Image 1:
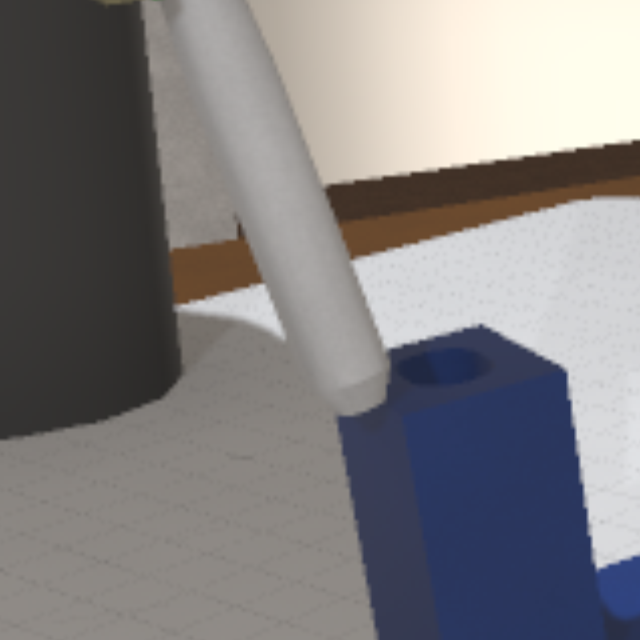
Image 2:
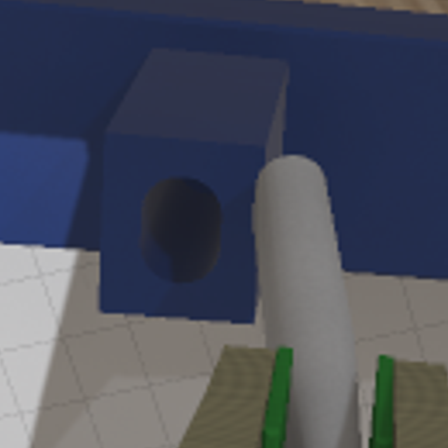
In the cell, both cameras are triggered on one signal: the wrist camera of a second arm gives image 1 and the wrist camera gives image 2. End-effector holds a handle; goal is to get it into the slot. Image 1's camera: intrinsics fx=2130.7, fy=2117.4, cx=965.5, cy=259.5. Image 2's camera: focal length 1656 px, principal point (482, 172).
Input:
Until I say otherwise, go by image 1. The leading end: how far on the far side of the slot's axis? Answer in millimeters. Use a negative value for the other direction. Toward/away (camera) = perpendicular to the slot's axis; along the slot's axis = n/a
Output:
-11.4

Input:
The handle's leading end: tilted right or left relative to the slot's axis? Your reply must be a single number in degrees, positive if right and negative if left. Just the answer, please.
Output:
+10

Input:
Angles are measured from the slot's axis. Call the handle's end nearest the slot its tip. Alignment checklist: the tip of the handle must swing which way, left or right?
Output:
left

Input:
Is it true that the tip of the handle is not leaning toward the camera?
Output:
No

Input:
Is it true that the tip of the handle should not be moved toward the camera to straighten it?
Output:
Yes

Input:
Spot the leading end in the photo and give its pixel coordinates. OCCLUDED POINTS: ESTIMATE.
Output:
(359, 405)

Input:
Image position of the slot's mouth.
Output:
(444, 367)

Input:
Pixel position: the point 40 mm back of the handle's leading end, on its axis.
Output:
(231, 77)

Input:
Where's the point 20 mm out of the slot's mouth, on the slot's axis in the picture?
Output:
(418, 209)

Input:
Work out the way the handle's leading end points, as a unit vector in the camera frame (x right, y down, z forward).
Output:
[0.28, 0.93, 0.25]

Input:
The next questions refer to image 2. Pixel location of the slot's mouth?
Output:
(180, 230)

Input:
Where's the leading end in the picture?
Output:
(286, 187)

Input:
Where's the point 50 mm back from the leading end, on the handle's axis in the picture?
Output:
(319, 416)

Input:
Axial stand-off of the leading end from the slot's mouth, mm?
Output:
0.9 mm

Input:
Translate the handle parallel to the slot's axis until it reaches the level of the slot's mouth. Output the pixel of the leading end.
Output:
(287, 185)

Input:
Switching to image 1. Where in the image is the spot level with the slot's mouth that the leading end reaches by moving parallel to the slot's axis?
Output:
(360, 412)

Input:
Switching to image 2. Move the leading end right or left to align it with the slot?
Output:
Left

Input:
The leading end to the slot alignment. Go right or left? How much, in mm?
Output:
Left, 11.5 mm

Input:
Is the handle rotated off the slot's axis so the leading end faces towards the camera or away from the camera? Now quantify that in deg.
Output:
Towards, 6°
